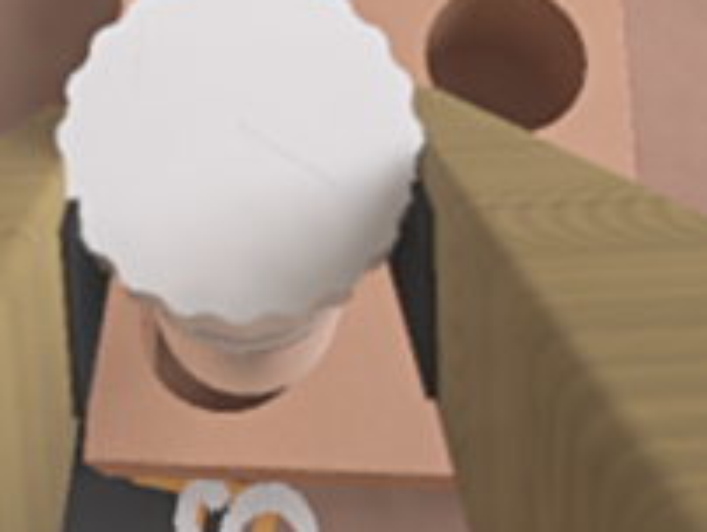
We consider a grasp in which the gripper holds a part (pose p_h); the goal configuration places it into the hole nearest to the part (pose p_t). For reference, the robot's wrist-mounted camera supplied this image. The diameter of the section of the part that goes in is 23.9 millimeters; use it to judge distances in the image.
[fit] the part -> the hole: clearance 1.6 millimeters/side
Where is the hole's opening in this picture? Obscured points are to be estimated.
(226, 320)
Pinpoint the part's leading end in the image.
(248, 301)
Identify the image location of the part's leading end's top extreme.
(247, 220)
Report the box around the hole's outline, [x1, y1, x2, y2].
[139, 233, 313, 412]
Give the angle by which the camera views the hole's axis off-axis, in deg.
9°
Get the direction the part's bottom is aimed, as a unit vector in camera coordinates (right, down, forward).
[0.02, 0.42, 0.91]
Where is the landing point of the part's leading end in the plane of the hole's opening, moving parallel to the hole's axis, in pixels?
(250, 338)
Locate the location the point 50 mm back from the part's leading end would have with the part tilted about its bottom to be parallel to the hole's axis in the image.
(242, 210)
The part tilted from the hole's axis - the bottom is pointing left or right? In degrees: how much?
0°
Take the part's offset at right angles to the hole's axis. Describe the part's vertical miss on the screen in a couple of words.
Too far down
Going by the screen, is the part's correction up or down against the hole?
The correction is up on the screen.
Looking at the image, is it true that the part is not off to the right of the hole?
No
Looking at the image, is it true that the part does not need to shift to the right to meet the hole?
Yes
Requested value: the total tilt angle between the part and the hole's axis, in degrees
0°
